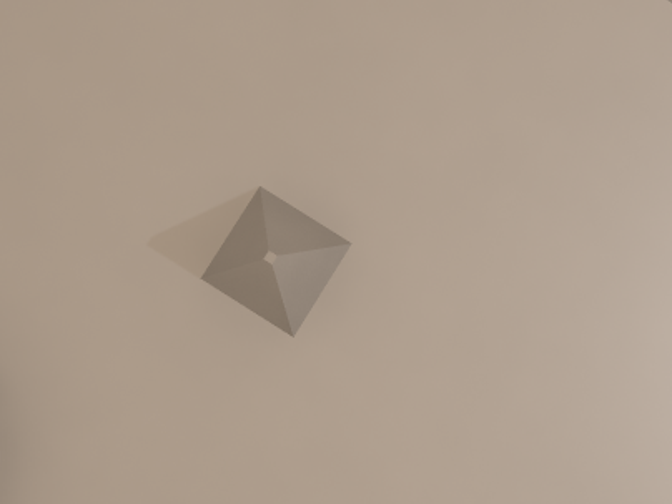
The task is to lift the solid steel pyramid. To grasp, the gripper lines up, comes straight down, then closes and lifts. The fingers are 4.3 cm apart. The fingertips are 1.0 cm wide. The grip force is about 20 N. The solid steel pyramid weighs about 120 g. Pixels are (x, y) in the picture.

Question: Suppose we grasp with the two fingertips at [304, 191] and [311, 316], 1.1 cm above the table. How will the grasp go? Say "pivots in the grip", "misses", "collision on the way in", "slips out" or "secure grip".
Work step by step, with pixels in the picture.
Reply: Way in: clear.
The fingers overlap it by 1.1 cm from their tips.
They meet a corner or a slope.
That's too steep for friction to hold.
Answer: slips out
